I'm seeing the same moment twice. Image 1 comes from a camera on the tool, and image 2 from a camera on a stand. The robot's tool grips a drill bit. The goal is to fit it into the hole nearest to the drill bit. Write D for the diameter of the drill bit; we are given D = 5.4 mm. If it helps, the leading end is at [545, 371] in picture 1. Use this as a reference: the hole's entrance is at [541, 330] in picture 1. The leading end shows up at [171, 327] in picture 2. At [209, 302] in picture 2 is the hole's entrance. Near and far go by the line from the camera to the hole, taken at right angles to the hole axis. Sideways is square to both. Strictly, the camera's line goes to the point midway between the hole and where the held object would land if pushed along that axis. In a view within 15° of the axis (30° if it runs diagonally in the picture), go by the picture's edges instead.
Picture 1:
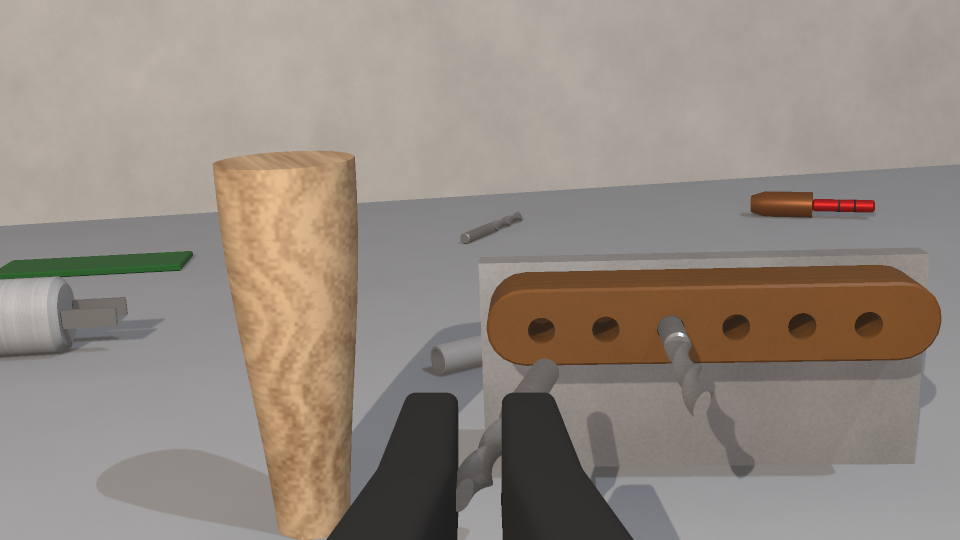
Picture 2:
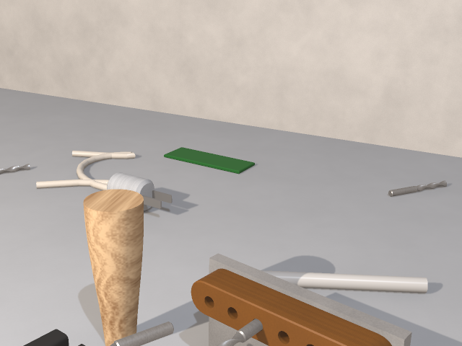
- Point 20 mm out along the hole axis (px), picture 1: [541, 360]
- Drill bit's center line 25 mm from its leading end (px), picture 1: [517, 413]
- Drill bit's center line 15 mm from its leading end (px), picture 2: [140, 338]
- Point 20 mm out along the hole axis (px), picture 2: [178, 320]
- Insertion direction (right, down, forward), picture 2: [0.64, -0.25, 0.72]
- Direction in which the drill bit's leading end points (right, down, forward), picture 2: [0.78, -0.16, 0.61]
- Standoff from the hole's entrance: 26 mm
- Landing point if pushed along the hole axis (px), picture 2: [210, 303]
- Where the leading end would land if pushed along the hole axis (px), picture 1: [545, 331]

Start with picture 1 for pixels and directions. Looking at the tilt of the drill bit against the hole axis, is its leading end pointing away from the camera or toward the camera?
Away

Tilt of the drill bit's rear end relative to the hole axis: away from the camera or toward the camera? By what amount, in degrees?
3 deg toward

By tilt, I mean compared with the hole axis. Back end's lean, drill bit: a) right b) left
b

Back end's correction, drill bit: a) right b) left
a

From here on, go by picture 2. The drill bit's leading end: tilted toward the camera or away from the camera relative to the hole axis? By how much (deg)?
6 deg toward

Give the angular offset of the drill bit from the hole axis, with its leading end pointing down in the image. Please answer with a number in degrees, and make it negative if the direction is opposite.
10

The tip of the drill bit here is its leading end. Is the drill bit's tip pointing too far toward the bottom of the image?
Yes
